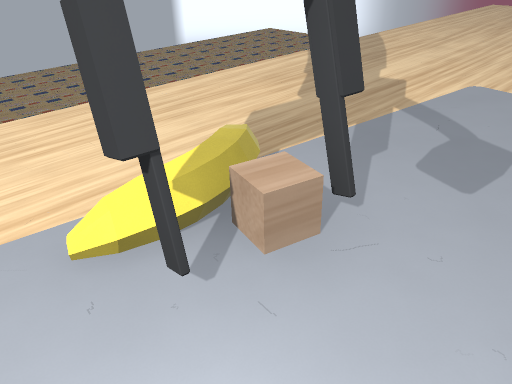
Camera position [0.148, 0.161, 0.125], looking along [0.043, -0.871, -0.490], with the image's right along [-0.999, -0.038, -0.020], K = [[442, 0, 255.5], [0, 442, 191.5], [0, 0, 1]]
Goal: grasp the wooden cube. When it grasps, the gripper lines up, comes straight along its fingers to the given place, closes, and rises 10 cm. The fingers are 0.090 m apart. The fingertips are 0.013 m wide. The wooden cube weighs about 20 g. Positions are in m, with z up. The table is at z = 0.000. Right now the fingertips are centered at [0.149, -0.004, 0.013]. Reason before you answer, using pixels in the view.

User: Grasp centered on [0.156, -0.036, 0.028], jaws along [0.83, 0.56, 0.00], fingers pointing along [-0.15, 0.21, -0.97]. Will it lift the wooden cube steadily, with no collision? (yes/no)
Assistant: Open fingertips: [172, 194] and [327, 148]
Their height above the table: 0.028 m
Way in: clear.
The fingers overlap it by 0.005 m from their tips.
Width at the pads: 0.031 m
Once gripped, the pads press on it head-on.
Weight: about 20 g
Center of mass: [275, 200]
The pads can hold that.
Answer: yes
